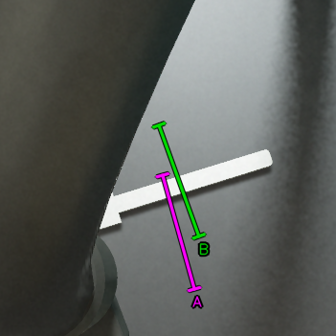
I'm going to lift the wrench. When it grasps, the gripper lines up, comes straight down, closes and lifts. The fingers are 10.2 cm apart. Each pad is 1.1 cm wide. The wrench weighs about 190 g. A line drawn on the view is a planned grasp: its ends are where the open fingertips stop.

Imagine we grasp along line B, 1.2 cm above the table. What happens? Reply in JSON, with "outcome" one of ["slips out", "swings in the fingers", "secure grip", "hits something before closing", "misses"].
{"outcome": "misses"}
